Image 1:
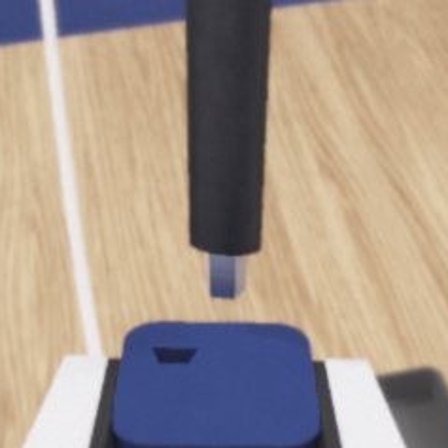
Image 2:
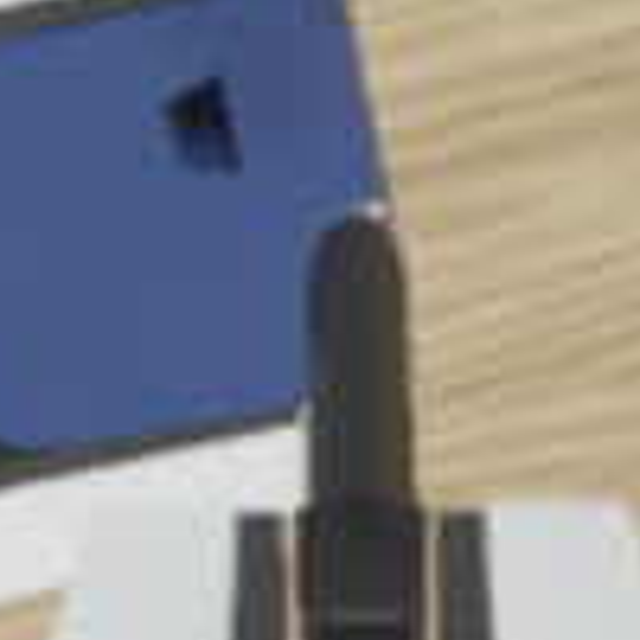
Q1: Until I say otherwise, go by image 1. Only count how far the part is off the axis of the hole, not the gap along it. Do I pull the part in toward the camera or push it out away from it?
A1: Pull it in toward the camera, 7 mm.
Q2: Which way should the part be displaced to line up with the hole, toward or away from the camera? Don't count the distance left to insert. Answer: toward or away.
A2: toward
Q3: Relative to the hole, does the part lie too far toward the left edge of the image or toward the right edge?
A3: It lies too far toward the right edge.
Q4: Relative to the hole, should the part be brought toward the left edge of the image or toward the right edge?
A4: It should be brought toward the left edge.
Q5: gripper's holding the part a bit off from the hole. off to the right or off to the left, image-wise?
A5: to the right
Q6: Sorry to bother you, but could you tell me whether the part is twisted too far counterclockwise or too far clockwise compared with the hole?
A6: Clockwise
